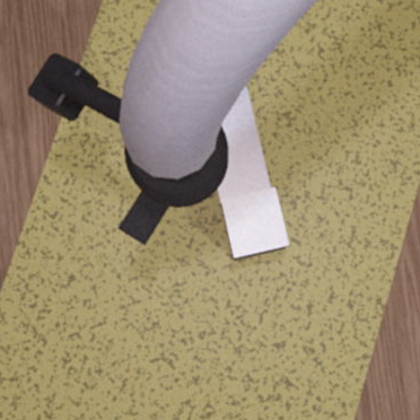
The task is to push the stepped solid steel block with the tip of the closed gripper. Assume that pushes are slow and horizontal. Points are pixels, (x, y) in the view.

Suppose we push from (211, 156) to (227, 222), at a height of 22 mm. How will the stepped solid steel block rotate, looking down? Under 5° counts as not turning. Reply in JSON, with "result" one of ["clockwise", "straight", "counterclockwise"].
{"result": "counterclockwise"}
